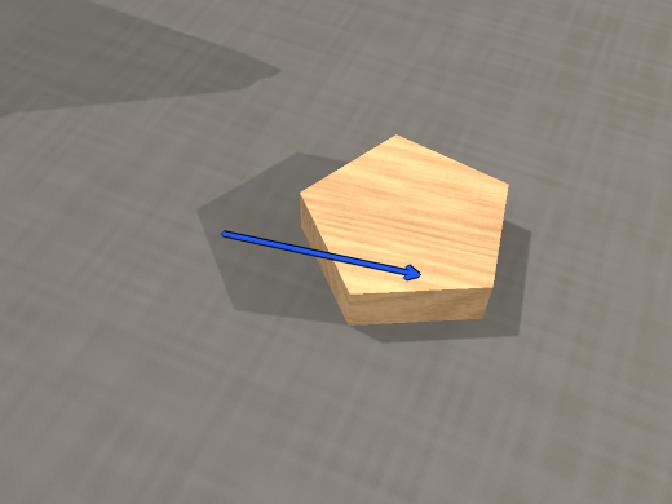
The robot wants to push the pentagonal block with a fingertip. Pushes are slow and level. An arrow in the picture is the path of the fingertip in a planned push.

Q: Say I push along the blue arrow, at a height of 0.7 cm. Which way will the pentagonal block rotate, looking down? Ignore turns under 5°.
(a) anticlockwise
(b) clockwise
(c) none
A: a
